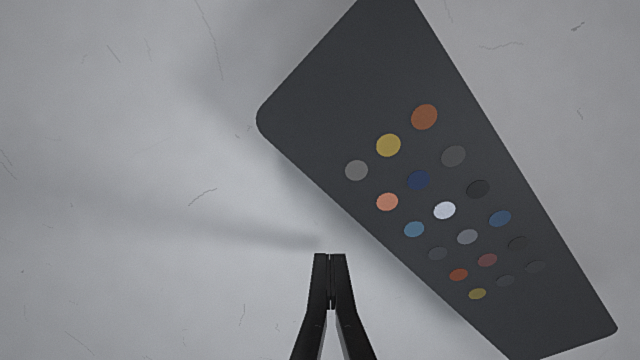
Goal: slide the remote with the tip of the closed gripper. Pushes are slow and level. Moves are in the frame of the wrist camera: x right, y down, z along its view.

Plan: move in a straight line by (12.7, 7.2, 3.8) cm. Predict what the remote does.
It slides along with almost no turn.
